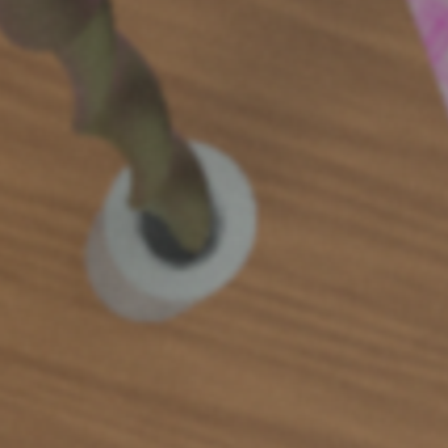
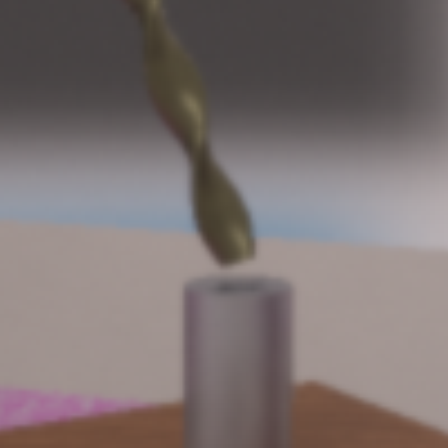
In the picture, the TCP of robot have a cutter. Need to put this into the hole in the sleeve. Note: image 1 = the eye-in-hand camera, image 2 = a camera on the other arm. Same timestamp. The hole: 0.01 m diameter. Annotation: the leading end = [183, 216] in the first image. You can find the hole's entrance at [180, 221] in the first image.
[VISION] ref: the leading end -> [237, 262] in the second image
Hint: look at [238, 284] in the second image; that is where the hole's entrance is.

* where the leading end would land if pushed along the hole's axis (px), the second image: [237, 284]
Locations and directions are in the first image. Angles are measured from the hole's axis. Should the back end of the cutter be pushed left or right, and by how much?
Right, 19°
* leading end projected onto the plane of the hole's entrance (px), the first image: [179, 221]
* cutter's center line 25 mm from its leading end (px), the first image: [138, 143]
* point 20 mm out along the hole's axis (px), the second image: [238, 168]
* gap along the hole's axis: 3.8 mm
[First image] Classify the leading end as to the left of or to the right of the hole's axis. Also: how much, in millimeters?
left, 0.1 mm
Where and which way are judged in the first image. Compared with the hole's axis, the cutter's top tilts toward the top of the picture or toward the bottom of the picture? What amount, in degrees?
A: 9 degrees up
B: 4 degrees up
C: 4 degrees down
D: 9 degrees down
A
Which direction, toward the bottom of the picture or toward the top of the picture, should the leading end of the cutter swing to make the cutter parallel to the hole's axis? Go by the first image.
up
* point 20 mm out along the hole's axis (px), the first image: [204, 194]
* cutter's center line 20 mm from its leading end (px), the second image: [198, 152]
